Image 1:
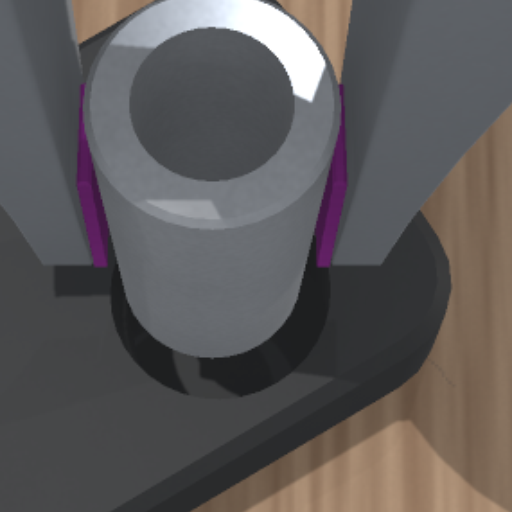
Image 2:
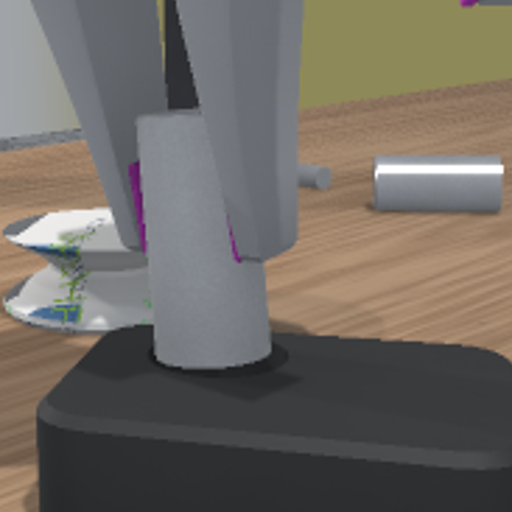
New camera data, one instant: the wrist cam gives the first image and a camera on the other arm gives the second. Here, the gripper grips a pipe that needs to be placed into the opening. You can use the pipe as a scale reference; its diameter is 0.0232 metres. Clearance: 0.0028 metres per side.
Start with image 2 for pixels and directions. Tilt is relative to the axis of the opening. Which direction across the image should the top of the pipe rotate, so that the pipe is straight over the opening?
Right

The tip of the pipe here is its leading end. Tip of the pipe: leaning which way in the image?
Right

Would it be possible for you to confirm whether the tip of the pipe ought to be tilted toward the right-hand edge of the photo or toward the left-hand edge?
It ought to be tilted toward the left-hand edge.

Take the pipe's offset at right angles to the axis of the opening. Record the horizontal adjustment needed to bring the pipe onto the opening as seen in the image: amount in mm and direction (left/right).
0.9 mm right

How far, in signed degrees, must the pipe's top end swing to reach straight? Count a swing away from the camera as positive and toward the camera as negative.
-3°

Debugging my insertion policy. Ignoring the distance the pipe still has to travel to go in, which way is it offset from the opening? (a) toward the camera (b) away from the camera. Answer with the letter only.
a

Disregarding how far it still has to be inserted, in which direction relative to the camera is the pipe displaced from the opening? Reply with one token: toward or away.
toward
